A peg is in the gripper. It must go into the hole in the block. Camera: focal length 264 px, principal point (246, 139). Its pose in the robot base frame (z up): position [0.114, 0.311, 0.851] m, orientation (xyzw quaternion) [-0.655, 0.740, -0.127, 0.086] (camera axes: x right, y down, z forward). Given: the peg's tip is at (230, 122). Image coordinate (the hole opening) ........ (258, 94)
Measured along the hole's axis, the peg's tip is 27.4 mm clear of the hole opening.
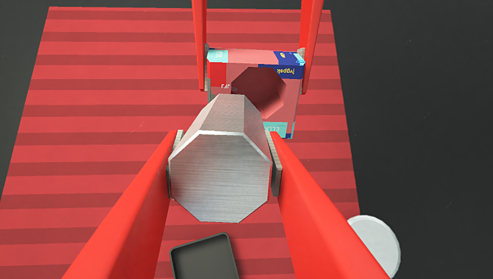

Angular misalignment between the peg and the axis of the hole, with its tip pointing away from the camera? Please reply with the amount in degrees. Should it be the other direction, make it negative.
+13
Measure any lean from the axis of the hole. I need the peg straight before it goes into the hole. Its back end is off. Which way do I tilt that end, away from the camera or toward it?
Away from the camera.
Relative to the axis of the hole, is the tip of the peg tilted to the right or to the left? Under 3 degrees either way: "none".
none
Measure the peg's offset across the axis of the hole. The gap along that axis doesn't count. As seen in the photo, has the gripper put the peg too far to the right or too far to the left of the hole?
It has put it too far to the left.
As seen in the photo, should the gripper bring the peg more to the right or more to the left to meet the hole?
It should bring it more to the right.
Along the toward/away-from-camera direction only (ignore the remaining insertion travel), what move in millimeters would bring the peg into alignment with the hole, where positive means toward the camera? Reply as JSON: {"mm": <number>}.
{"mm": 4}
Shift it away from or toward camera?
Toward
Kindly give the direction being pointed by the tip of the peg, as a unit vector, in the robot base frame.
[0.59, -0.10, -0.80]
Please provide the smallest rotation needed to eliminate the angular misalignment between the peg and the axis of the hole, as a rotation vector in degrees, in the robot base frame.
[1, -13, 2]
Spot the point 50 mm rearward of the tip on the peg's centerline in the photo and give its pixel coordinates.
(224, 157)
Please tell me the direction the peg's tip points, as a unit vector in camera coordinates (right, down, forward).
[-0.01, -0.33, 0.94]
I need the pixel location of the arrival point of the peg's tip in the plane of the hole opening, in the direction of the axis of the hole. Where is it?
(230, 103)
